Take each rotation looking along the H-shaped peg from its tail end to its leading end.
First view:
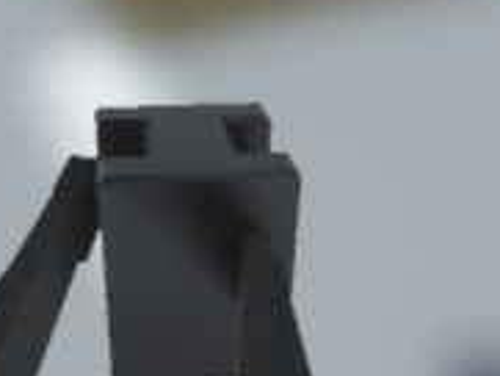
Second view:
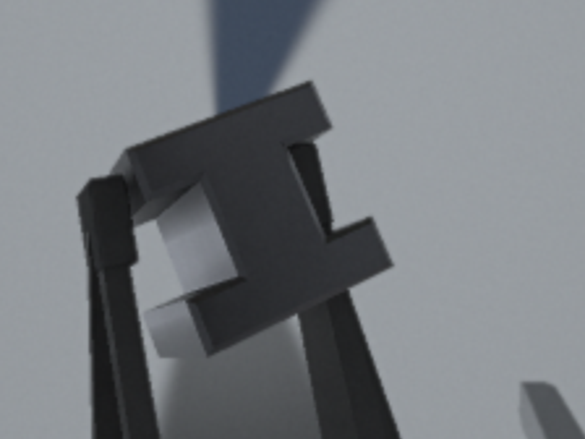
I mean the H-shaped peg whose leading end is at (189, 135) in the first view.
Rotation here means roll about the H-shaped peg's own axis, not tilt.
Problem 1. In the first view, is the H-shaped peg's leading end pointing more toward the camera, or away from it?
toward
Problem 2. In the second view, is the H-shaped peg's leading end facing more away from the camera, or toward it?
toward
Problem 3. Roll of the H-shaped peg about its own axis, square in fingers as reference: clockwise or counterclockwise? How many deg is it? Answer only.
clockwise, 12°
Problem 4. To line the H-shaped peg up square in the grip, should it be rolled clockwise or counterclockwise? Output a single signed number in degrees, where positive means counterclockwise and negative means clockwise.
12
